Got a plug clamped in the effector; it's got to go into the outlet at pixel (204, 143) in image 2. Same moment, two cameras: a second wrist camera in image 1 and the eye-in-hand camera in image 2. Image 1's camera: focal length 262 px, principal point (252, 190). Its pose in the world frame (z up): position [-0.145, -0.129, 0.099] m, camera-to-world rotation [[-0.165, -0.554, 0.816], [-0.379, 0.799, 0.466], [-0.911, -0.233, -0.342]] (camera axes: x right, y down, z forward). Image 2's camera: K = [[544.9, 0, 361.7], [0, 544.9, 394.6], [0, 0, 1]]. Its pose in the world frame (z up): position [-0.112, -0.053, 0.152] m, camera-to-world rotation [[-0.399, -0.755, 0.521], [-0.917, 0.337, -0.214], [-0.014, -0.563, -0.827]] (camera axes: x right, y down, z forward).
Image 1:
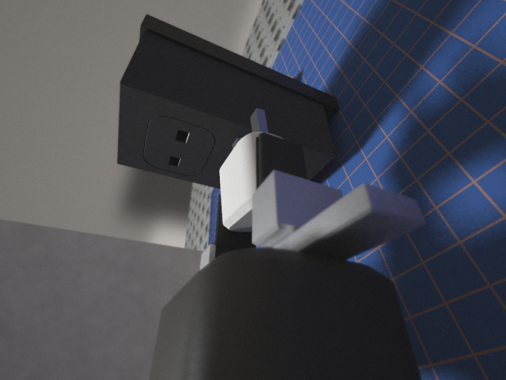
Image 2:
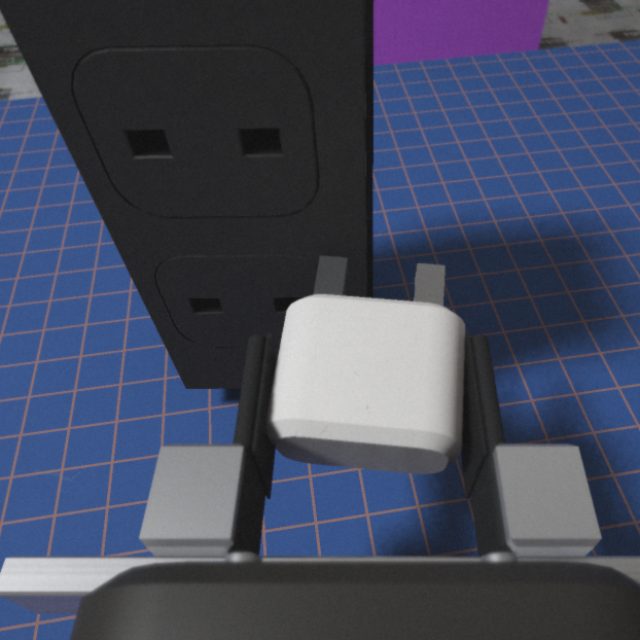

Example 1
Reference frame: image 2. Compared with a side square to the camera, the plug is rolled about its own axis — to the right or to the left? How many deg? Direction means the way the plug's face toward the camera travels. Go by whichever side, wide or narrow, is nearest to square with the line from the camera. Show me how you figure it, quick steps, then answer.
Across its tip, its midline runs from (320, 259) to (444, 269)
Square to the camera, that would run from (320, 257) to (443, 270)
So it's rolled about 3° to the left
Answer: 3 degrees left

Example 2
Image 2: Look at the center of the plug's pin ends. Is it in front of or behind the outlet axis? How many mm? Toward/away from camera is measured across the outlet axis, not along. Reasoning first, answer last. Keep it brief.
Image 2: tip at (382, 264), outlet at (204, 143)
Image 1: tip at (246, 127), outlet at (178, 149)
Let g be the gap along the axis, d the offset away from image 2's camera, and s the offset to the right in image 2
s ≈ 39.2 mm
In image 2 it looks 8.9 mm out along the axis: 0.56 g + 0.79 d - 0.24 s = 8.9
In image 1 it looks 28.5 mm across the axis (right is positive): 0.97 d + 0.25 s = 28.5
Solving: g = 5.5 mm, d = 19.3 mm
Answer: 19.3 mm behind

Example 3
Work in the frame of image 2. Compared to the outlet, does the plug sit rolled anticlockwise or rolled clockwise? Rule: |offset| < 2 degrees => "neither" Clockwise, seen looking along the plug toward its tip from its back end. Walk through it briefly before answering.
Across its tip, its midline runs from (320, 259) to (444, 269)
Matched to the outlet, that would run from (320, 260) to (444, 268)
So it's rolled about 1° clockwise
Answer: neither

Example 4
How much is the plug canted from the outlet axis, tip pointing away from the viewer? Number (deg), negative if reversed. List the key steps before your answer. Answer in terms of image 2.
If it were straight, the plug would be seen about 42° from end-on
It's seen about 52° from end-on
Its back end leans 52 - 42 = 10° away from the viewer, so its tip points toward the viewer
Answer: -10
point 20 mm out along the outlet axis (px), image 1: (171, 178)
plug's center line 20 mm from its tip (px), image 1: (251, 164)
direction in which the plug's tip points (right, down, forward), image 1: [-0.11, -0.90, 0.41]
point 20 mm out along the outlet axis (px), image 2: (185, 209)
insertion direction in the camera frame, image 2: [0.00, -0.83, 0.56]
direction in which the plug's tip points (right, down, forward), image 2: [0.10, -0.91, 0.41]
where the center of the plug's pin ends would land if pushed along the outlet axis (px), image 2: (381, 249)
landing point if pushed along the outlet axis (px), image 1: (247, 120)

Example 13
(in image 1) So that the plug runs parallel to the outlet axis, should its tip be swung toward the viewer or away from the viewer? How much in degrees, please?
8 degrees away

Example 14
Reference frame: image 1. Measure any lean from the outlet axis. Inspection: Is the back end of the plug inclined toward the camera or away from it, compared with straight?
The back end is inclined 8° away from the camera.
